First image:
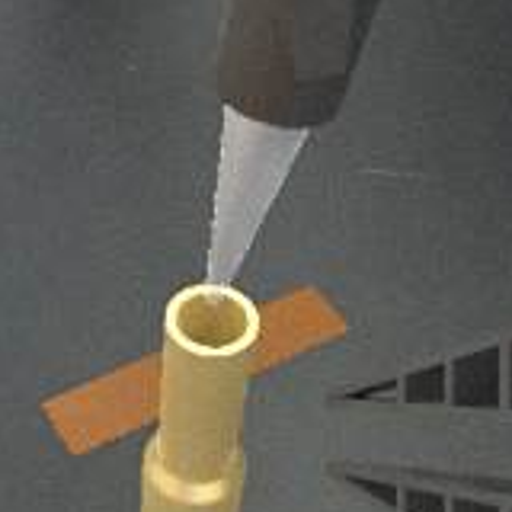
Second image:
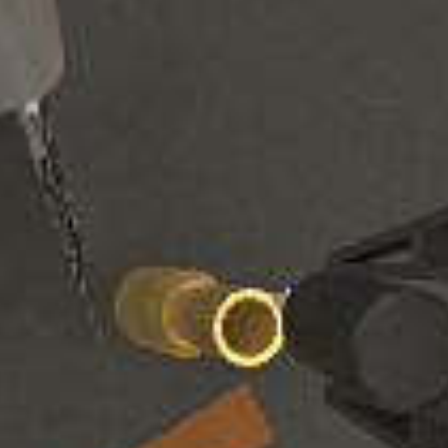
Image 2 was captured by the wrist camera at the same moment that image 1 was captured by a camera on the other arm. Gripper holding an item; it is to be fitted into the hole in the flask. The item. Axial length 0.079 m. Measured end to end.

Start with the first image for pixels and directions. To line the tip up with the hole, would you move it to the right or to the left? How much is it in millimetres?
0.3 mm right

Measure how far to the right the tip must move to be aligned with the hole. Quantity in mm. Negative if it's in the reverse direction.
0.3

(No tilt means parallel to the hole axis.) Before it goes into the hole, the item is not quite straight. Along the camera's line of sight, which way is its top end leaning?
Away from the camera

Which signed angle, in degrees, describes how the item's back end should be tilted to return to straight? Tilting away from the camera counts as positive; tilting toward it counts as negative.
-3°

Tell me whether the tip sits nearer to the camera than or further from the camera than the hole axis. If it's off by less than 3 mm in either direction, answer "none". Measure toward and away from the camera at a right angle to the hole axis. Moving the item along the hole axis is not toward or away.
Nearer

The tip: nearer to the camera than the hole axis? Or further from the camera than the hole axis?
Nearer

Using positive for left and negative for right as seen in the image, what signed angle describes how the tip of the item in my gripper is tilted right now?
7°

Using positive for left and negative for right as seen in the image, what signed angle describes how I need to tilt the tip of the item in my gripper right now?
-7°

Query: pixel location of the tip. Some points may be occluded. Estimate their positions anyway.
x=212, y=299

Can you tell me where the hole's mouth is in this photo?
x=212, y=319

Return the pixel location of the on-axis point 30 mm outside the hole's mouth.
x=228, y=183

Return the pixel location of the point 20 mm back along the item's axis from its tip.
x=242, y=200

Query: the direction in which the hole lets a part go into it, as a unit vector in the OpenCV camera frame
[-0.06, 0.62, 0.78]

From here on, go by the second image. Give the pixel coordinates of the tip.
x=276, y=299

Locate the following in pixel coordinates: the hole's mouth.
x=249, y=327

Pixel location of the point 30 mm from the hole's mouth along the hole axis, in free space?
x=304, y=339

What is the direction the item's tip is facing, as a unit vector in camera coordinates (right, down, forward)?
[-0.14, -0.04, 0.99]

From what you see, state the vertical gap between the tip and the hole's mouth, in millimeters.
12.0

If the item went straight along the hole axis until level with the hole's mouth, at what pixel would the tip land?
x=255, y=296

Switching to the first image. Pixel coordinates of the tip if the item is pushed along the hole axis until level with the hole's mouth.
x=206, y=348

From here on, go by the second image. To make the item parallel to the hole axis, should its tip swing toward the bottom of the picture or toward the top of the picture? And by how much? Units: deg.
3° down

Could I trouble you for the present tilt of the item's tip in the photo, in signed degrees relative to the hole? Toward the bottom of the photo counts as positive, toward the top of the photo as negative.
-3°
